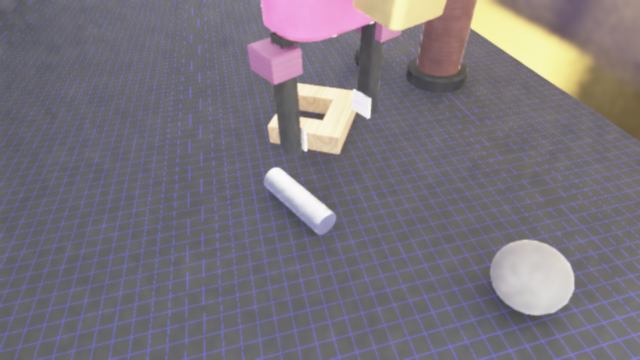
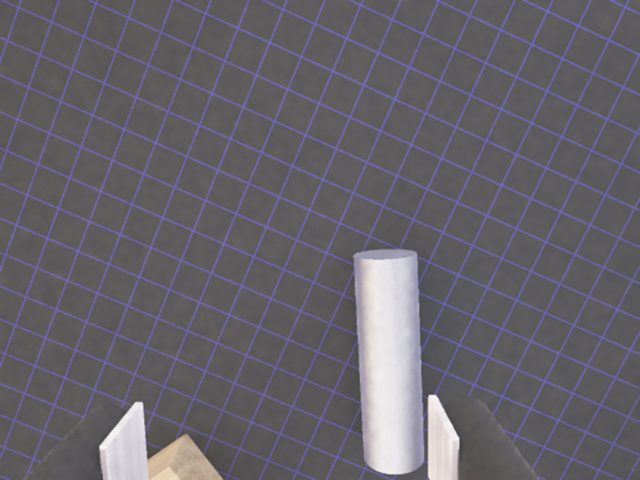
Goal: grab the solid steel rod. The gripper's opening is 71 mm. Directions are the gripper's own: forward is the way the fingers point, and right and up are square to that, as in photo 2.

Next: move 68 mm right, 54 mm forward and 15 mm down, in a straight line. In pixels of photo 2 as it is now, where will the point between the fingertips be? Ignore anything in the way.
(485, 393)

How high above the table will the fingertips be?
33 mm

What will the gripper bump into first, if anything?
Nothing

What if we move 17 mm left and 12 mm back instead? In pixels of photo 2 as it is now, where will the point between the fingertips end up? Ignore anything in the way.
(209, 469)

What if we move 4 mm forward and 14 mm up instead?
(286, 379)

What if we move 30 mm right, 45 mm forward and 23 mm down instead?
(384, 430)

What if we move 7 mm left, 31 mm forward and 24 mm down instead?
(275, 457)

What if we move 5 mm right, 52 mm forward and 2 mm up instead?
(310, 355)
